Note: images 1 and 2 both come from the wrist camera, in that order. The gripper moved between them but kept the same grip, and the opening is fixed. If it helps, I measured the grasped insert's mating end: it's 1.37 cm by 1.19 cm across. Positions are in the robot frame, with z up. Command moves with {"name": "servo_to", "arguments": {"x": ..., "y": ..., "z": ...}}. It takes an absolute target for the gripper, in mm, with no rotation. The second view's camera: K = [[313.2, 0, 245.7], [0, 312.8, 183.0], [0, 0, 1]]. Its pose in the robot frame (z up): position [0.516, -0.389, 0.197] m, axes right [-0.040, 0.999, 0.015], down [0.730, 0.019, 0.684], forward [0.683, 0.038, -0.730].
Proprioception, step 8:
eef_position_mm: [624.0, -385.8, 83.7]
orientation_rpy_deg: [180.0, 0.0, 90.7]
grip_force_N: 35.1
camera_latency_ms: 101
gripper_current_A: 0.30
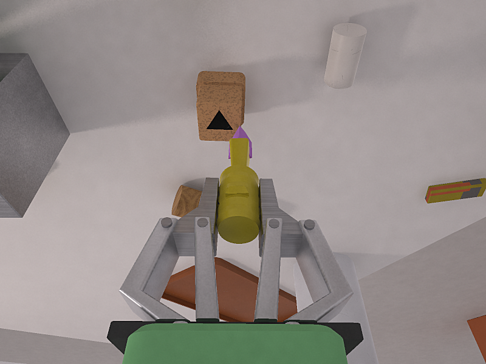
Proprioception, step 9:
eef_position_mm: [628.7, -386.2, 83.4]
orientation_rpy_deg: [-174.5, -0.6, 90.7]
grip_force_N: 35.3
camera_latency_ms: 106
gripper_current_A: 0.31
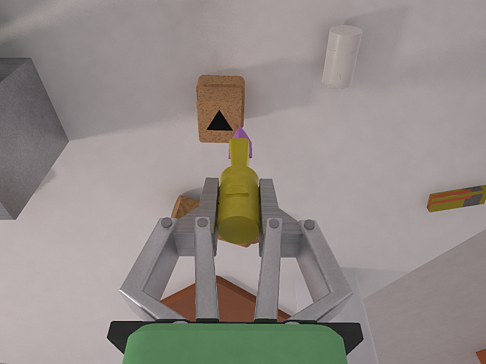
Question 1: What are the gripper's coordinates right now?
[628.7, -386.2, 83.4]

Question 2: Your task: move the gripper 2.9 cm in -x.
{"name": "servo_to", "arguments": {"x": 599.7, "y": -386.2, "z": 83.4}}
